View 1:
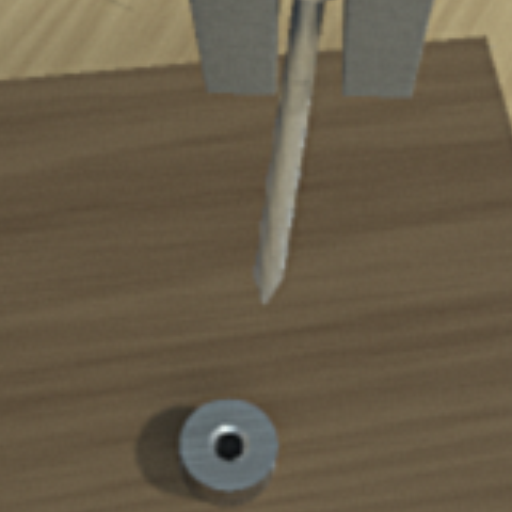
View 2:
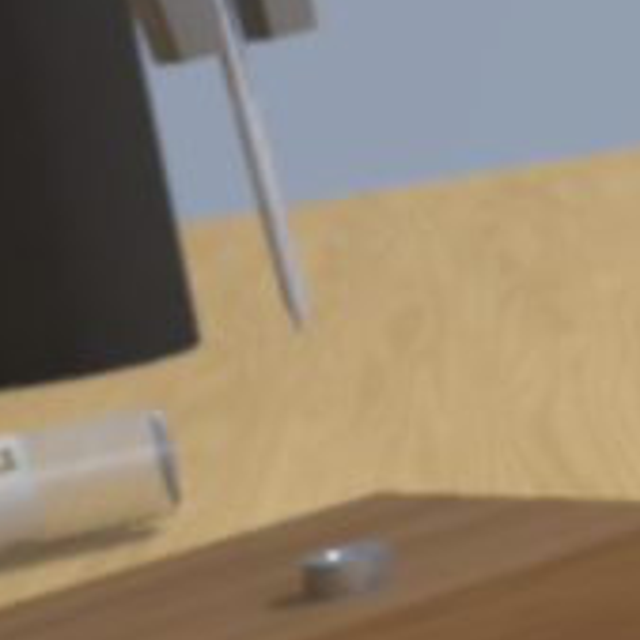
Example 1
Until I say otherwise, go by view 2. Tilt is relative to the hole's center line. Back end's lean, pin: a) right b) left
b
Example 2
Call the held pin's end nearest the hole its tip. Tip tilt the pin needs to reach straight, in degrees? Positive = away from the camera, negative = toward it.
+9.4°
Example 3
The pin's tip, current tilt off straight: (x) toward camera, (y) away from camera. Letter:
x
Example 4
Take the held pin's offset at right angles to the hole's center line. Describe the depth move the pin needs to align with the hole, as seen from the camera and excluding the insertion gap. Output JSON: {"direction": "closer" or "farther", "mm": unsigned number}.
{"direction": "closer", "mm": 3.7}
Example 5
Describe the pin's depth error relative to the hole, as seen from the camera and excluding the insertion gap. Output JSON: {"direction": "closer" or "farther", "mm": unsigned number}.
{"direction": "farther", "mm": 3.7}
